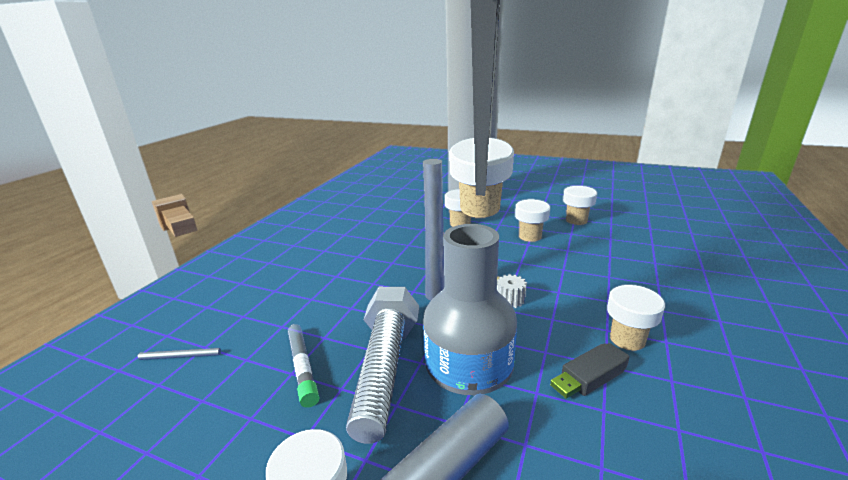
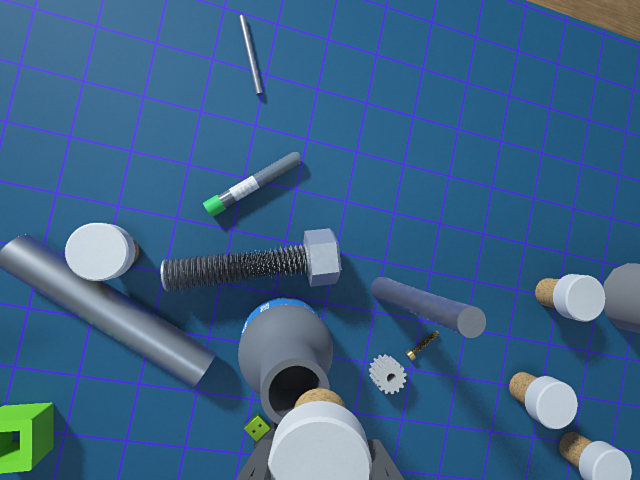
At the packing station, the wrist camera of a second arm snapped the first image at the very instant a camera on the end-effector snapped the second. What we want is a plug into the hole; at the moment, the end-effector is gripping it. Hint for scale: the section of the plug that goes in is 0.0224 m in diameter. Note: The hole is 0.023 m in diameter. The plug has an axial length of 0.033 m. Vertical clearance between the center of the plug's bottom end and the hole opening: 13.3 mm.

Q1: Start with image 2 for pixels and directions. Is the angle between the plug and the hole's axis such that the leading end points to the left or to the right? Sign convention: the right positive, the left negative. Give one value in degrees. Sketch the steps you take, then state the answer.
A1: Leading end at (320, 415)
30 mm back along its center line: (320, 464)
If it were straight, that would be at (335, 462)
The difference has a component of 15.9 px to the left
At about 3.32 px/mm, that's 15.9 / 3.32 = 4.8 mm
Its tail end leans asin(4.8 / 30) = 9° that way, so its leading end points to the right
Answer: +9

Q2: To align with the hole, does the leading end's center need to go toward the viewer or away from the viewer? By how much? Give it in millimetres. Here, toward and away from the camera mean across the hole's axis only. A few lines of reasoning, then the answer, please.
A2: Image 2: leading end at (320, 415), hole at (295, 392)
Image 1: leading end at (479, 206), hole at (471, 235)
Let g be the gap along the axis, d the offset away from image 2's camera, and s the offset to the right in image 2
s ≈ 7.0 mm
In image 2 it looks 10.4 mm out along the axis: 0.4 g + 0.92 d - 0.05 s = 10.4
In image 1 it looks 15.5 mm out along the axis: 0.89 g + 0.09 d + 0.44 s = 15.5
Solving: g = 13.4 mm, d = 5.9 mm
Answer: Toward, 5.9 mm
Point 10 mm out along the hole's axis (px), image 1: (471, 218)
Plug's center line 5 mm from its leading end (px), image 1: (480, 198)
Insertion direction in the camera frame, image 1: [0.04, 0.89, 0.45]
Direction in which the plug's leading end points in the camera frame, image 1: [0.05, 0.80, 0.59]
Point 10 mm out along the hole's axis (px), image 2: (297, 403)
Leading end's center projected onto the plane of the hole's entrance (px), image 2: (314, 400)
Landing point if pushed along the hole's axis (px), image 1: (479, 229)

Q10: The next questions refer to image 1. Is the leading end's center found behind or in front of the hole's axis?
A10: Behind

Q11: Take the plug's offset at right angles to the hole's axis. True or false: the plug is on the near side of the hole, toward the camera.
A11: False
